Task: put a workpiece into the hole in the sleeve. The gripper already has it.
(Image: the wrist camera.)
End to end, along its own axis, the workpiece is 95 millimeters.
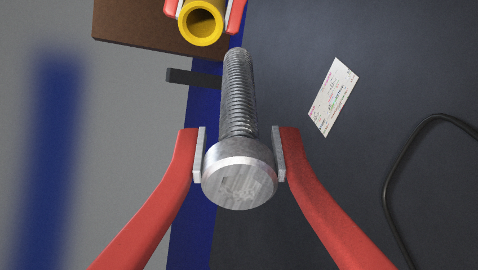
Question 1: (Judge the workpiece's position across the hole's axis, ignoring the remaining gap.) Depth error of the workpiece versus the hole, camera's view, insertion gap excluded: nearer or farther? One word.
farther
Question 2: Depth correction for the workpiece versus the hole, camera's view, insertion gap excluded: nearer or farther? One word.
nearer
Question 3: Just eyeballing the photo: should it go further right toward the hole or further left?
It should go further left.
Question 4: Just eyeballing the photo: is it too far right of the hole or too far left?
It's too far right.
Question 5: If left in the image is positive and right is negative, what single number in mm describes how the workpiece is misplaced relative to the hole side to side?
-23.0 mm
